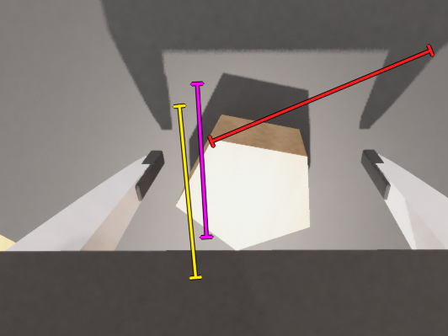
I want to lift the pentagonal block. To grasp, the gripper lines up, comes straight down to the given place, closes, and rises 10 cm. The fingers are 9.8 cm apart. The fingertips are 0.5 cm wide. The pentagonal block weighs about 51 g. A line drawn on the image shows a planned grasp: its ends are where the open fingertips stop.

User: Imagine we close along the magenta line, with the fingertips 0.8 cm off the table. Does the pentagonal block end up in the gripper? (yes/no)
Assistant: no
